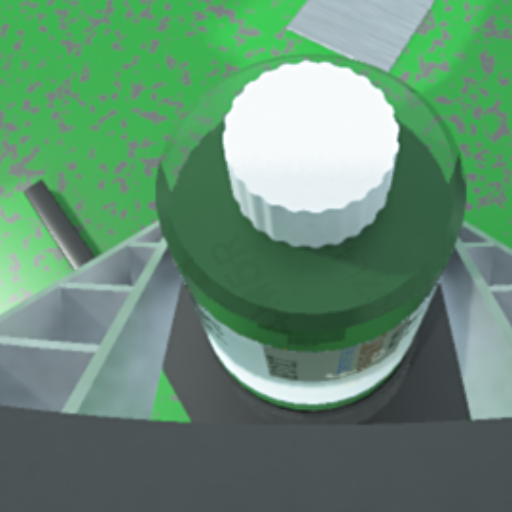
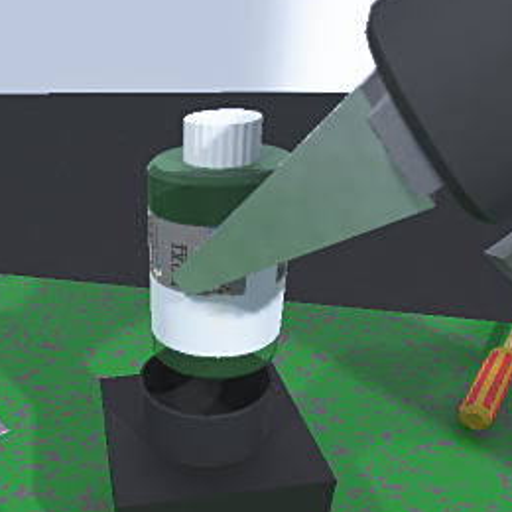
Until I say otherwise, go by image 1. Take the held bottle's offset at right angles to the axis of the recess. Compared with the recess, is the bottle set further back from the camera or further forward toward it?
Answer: Further forward
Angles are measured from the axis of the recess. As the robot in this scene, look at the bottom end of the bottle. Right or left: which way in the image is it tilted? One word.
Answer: left
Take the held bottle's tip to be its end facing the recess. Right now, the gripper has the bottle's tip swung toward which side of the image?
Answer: Left
